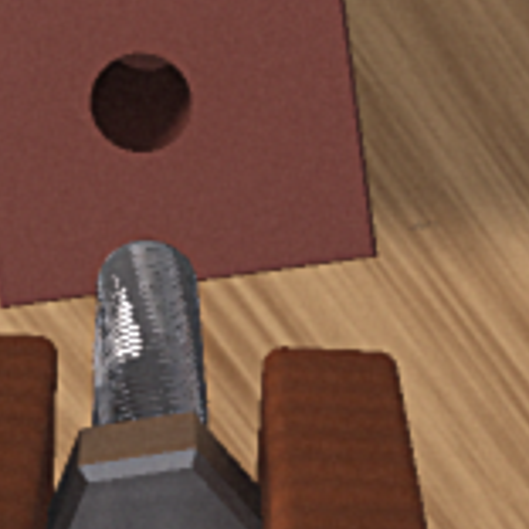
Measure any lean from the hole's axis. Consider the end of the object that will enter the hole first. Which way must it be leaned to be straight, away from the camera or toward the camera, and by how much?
Away from the camera, 2°
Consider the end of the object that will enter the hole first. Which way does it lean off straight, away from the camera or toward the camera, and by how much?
Toward the camera, 2°
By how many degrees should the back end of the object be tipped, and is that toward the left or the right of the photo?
2°, toward the left.
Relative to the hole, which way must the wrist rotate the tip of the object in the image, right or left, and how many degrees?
Right, 2 degrees
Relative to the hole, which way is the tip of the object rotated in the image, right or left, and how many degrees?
Left, 2 degrees
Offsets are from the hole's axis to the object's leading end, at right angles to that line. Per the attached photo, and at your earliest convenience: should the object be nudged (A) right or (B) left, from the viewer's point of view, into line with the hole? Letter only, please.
B
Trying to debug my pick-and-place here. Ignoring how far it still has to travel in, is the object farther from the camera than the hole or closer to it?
Farther
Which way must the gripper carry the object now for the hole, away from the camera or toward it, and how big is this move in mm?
Toward the camera, 5.7 mm.
